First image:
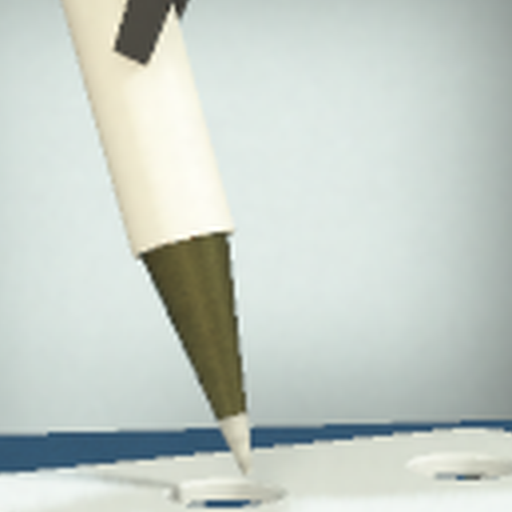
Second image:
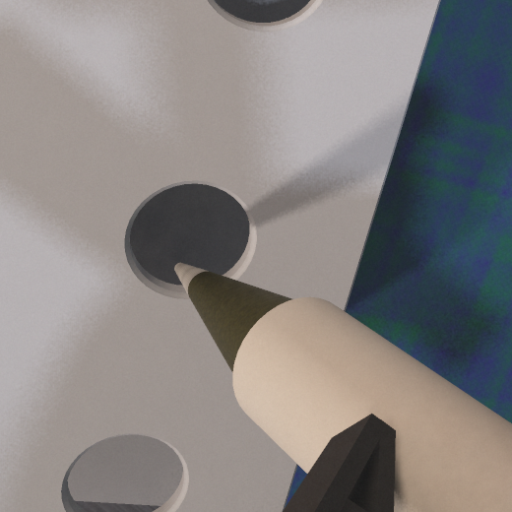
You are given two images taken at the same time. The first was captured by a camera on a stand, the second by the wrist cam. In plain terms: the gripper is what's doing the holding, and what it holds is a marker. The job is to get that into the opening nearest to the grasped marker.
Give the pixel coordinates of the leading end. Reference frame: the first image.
(247, 473)

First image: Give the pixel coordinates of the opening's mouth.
(225, 492)

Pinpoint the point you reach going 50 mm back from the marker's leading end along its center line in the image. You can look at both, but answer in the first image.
(150, 122)

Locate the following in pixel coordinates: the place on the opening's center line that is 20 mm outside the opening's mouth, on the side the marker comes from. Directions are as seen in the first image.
(222, 351)

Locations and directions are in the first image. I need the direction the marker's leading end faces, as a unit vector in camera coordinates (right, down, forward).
[0.26, 0.96, 0.13]

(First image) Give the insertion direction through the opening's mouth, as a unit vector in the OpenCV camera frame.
[-0.02, 0.95, 0.32]

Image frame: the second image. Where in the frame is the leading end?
(179, 267)

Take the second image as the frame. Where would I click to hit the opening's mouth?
(192, 241)

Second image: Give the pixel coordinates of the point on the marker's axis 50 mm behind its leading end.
(380, 430)

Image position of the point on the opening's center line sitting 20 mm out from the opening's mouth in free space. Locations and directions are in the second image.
(202, 306)

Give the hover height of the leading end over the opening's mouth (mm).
2.6 mm

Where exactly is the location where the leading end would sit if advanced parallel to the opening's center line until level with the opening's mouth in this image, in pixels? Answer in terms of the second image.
(178, 259)

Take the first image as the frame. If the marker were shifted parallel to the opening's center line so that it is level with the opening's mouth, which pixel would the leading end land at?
(248, 492)

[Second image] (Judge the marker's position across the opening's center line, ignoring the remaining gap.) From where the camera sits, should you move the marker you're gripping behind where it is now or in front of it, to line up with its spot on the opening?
In front

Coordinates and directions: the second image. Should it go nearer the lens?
Yes

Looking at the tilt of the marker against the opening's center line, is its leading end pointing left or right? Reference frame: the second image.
Left

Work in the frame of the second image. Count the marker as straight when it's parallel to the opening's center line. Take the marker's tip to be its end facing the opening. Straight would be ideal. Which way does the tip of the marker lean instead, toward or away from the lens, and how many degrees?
Away from the lens, 1.6°

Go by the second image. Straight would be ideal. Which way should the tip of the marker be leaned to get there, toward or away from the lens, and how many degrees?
Toward the lens, 1.6°

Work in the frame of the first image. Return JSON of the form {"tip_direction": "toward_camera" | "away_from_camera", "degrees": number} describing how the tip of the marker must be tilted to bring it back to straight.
{"tip_direction": "away_from_camera", "degrees": 13.0}
